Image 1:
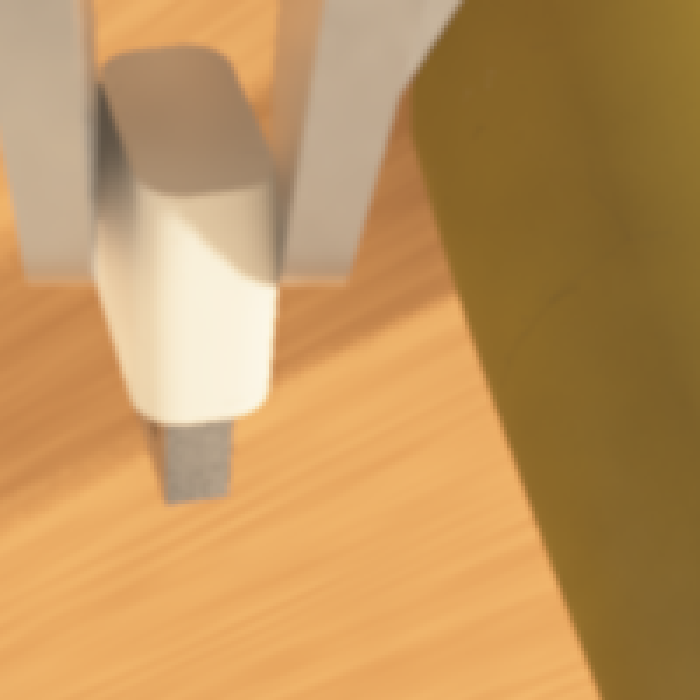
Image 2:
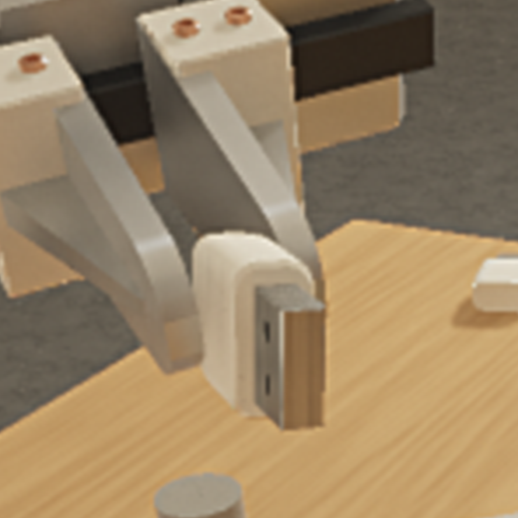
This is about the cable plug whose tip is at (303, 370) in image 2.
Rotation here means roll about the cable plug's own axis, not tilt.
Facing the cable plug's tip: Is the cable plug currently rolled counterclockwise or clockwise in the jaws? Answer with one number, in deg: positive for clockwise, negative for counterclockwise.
12
